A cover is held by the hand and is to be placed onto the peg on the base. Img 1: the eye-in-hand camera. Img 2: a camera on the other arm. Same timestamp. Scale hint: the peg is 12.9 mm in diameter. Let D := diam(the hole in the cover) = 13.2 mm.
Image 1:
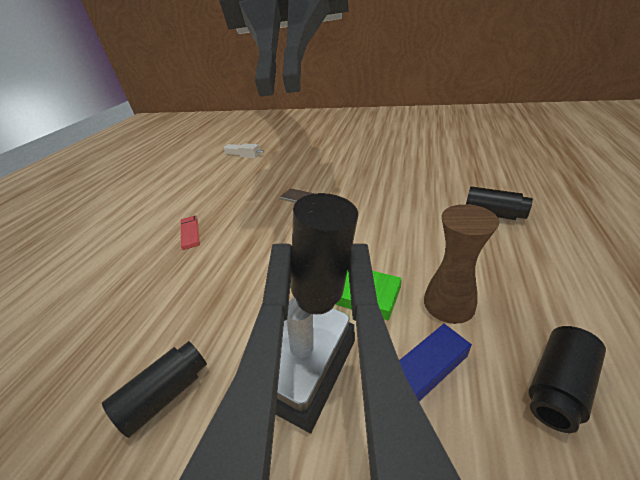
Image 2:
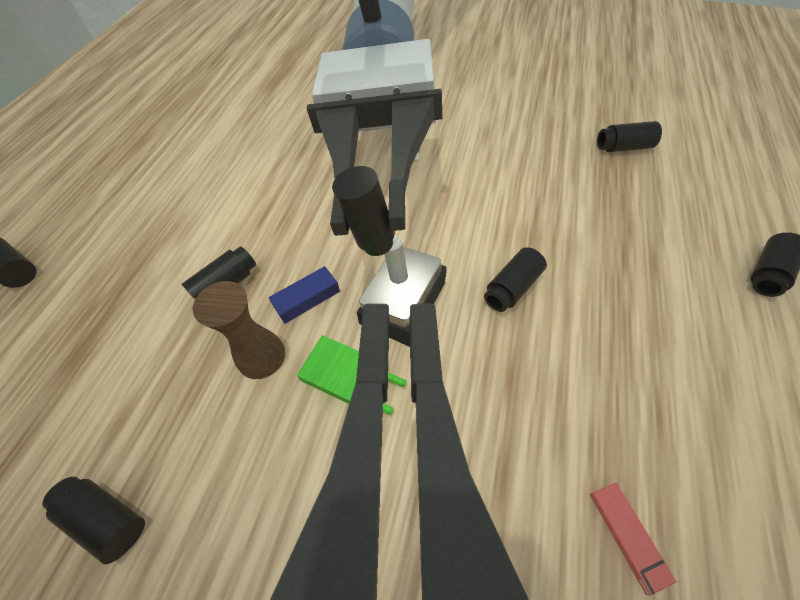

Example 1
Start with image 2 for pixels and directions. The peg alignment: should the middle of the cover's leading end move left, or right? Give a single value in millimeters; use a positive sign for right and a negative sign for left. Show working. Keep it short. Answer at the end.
Leading end at (378, 244), peg at (392, 242)
Gap along the axis ≈ 3.1 mm
Pushed straight on, it lands at (379, 247)
Its miss has a component of 13.6 px left
Scale that way ≈ 1.61 px/mm
Offset = 13.6 / 1.61 = 8.4 mm
Answer: 8.4
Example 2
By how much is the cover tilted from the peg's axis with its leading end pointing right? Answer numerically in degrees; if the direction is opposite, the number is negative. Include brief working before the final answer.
Leading end at (378, 244)
30 mm back along its center line: (365, 209)
If it were straight, that would be at (369, 207)
The difference has a component of 4.7 px left
At about 1.82 px/mm, that's 4.7 / 1.82 = 2.6 mm
Its rear end leans asin(2.6 / 30) = 5° that way, so its leading end points right
Answer: 5
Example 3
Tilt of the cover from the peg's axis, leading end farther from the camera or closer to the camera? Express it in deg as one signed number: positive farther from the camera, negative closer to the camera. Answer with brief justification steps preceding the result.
If it were straight, the cover would be seen about 44° from end-on
It's seen about 43° from end-on
Its rear end leans 44 - 43 = 1° closer to the camera, so its leading end points farther from the camera
Answer: 1
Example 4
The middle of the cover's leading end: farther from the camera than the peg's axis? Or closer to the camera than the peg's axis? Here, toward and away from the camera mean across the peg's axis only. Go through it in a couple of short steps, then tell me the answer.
Image 2: leading end at (378, 244), peg at (392, 242)
Image 1: leading end at (315, 298), peg at (298, 308)
Let g be the gap along the axis, d the offset away from image 2's camera, and s the offset to the right in image 2
s ≈ -8.4 mm
In image 2 it looks 0.6 mm out along the axis: 0.69 g + 0.73 d + 0.02 s = 0.6
In image 1 it looks 3.8 mm out along the axis: 0.58 g - 0.81 d - 0.06 s = 3.8
Solving: g = 3.1 mm, d = -1.9 mm
Answer: Closer
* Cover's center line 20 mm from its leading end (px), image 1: (319, 268)
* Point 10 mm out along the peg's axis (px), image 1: (297, 295)
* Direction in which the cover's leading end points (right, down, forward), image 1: [-0.08, 0.77, 0.64]
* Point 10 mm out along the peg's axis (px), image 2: (389, 231)
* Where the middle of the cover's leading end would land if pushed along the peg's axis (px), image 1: (316, 302)
